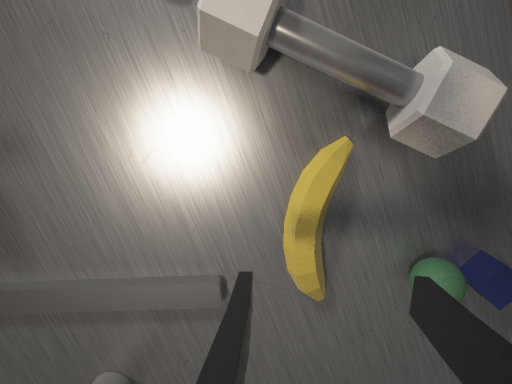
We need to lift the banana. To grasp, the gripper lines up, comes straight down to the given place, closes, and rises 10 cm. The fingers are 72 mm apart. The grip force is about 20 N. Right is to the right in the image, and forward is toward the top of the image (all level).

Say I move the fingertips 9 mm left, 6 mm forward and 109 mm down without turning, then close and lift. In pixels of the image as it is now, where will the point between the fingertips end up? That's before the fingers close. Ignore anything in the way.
[292, 210]

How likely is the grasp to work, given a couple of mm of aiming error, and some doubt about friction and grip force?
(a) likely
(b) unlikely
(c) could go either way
a

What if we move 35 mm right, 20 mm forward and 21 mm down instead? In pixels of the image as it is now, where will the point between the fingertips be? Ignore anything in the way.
[395, 235]

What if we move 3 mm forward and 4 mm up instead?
[333, 292]

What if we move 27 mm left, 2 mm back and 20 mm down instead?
[271, 274]

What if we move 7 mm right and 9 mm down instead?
[341, 282]

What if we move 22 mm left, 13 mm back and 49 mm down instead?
[279, 266]

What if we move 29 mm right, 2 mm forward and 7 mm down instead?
[389, 283]

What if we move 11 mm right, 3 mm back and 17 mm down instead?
[346, 279]
